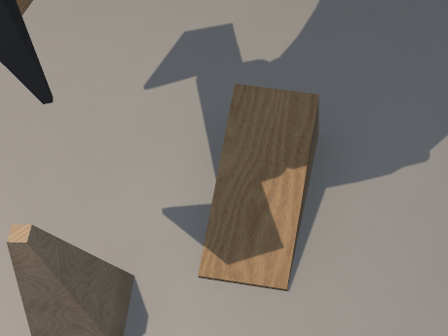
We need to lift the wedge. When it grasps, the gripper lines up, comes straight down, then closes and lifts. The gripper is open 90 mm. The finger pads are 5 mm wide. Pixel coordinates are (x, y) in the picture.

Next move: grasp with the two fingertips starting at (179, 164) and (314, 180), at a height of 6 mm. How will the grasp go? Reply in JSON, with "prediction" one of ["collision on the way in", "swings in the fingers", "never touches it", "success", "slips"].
{"prediction": "success"}
